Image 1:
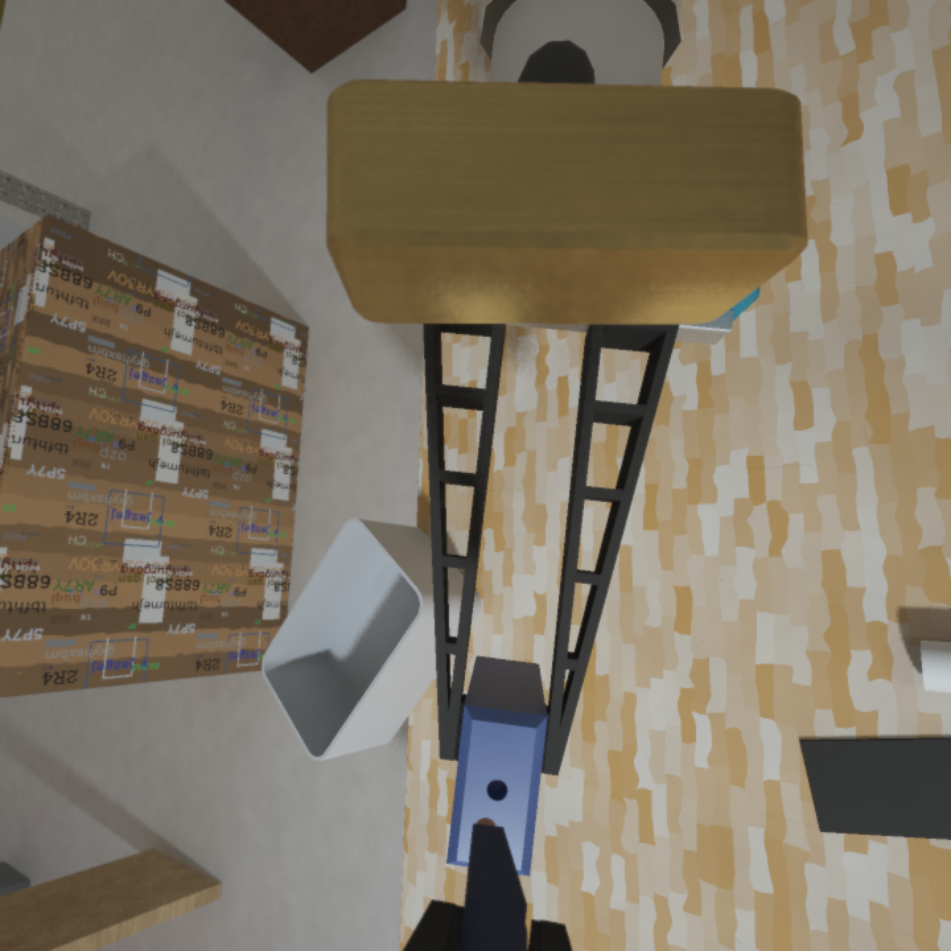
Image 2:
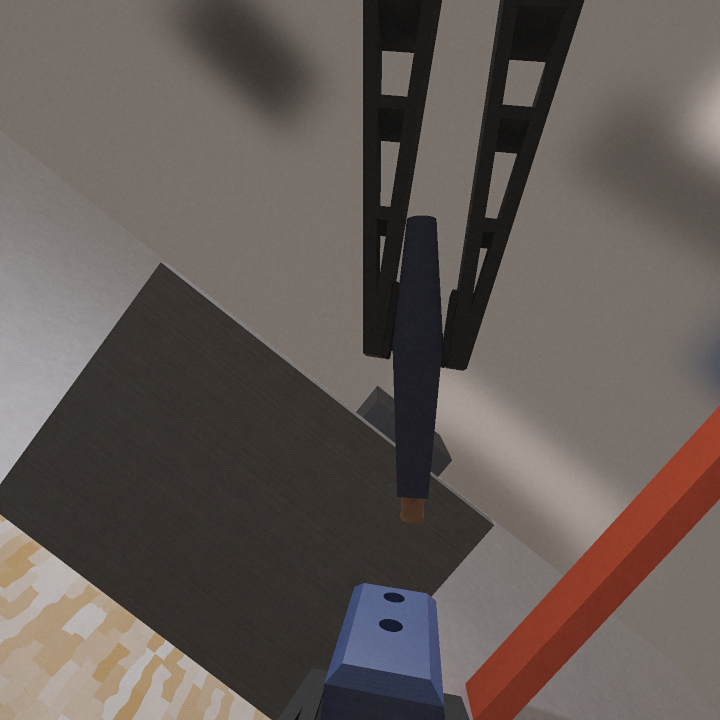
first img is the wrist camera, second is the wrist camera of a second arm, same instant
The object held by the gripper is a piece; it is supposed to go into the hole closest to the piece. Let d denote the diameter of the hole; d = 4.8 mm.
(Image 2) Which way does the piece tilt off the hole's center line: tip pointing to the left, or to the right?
Right

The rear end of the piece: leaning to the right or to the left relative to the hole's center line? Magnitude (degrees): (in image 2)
Left, 4 degrees

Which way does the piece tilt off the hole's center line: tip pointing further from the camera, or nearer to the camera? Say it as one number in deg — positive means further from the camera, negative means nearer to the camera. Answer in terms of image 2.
3

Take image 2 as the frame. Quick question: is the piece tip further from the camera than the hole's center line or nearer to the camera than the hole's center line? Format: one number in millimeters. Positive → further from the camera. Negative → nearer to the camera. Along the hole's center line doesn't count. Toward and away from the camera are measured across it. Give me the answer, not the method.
-1.9

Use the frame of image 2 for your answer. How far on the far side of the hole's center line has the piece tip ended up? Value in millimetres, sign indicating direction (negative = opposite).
-1.9

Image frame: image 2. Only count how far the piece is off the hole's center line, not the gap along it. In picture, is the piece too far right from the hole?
Yes

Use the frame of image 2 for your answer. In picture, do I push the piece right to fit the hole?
No
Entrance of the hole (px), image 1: (497, 790)
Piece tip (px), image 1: (485, 829)
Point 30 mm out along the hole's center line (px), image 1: (492, 864)
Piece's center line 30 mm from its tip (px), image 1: (491, 924)
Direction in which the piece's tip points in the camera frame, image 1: [-0.02, 0.09, 1.00]
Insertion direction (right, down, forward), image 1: [0.06, 0.04, 1.00]
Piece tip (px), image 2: (412, 519)
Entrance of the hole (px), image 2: (390, 625)
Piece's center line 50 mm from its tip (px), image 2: (420, 262)
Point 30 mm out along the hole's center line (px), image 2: (406, 473)
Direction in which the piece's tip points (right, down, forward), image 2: [-0.03, 1.00, 0.01]
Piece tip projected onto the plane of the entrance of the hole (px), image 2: (400, 632)
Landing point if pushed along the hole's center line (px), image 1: (489, 780)
